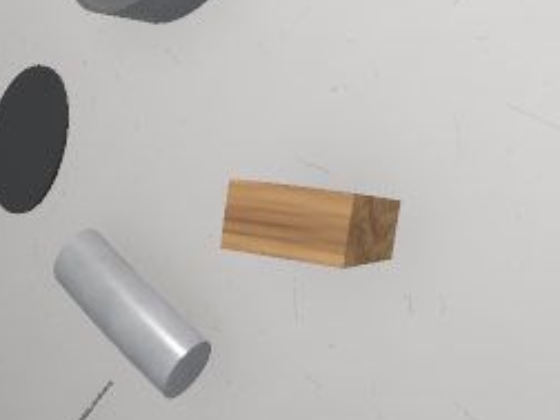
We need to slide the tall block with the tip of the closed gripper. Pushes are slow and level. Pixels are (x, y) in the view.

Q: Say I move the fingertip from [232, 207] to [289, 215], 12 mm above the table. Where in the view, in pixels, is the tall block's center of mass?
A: [315, 221]

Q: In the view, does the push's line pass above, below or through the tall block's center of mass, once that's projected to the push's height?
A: Through it

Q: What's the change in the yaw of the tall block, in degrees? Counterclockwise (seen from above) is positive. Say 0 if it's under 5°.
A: 0
